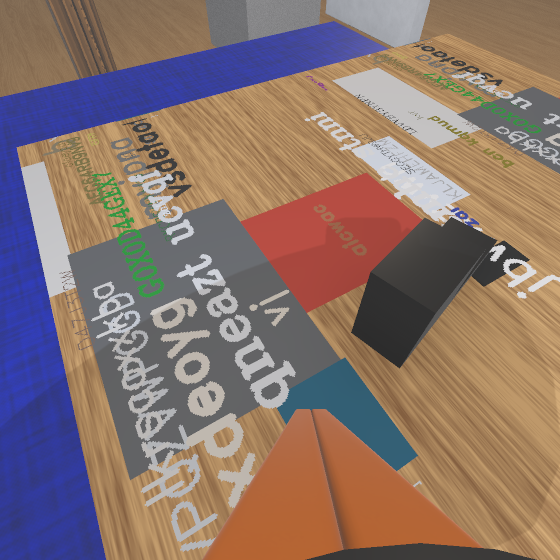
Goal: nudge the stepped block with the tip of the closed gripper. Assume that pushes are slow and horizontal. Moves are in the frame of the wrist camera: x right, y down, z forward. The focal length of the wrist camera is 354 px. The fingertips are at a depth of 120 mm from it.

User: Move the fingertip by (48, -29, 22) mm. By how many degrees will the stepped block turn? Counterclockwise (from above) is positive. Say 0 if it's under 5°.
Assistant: 13

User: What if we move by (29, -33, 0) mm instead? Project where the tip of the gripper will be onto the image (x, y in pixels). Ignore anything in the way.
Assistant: (396, 318)
